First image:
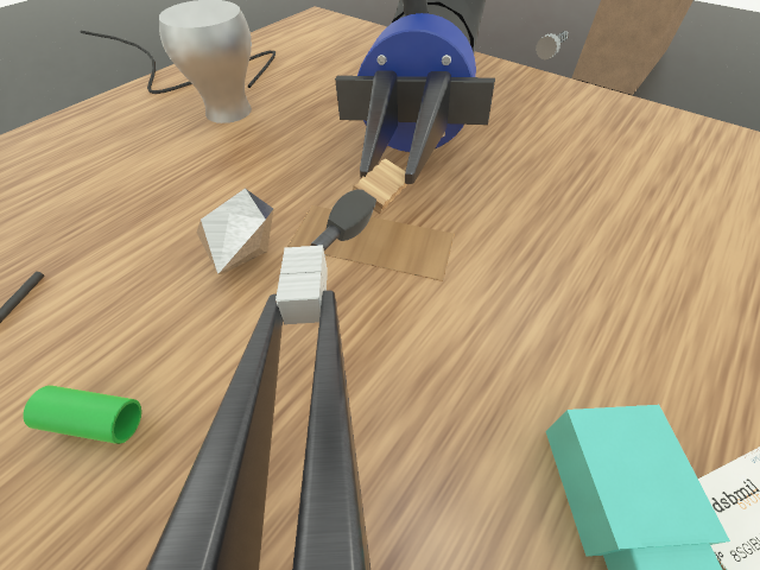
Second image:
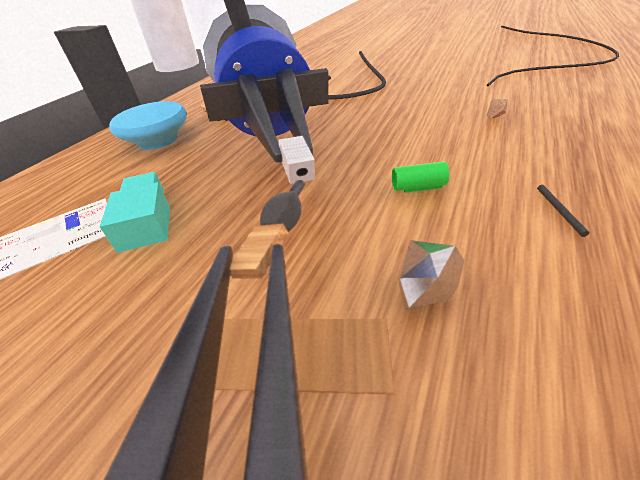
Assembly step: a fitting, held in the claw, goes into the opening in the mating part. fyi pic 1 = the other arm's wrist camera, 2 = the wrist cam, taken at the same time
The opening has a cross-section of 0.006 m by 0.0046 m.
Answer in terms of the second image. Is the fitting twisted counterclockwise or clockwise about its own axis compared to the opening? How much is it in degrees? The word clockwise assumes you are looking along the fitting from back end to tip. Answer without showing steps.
counterclockwise, 21°

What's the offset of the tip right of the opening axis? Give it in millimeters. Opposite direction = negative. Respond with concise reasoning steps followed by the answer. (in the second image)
Tip at (300, 183), opening at (302, 172)
Gap along the axis ≈ 7.0 mm
Pushed straight in, it lands at (296, 175)
Its miss has a component of 6.2 px left
Scale that way ≈ 2.03 px/mm
Offset = 6.2 / 2.03 = 3.1 mm
Answer: -3.1

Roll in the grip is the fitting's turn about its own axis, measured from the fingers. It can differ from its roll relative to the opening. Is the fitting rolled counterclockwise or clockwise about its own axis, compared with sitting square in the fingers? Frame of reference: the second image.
counterclockwise
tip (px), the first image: (316, 248)
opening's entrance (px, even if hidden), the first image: (306, 259)
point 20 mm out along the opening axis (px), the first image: (310, 224)
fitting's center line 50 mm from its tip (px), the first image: (386, 180)
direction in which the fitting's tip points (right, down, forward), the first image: [-0.53, 0.64, -0.55]
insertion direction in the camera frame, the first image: [0.04, 0.72, -0.69]
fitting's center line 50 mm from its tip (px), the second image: (253, 257)
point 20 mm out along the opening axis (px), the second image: (312, 196)
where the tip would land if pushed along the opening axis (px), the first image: (315, 261)

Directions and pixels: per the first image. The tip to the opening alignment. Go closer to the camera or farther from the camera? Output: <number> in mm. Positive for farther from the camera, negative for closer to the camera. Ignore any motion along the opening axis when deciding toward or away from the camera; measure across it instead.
-0.7

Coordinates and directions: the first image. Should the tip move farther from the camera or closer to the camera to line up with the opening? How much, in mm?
closer, 0.7 mm
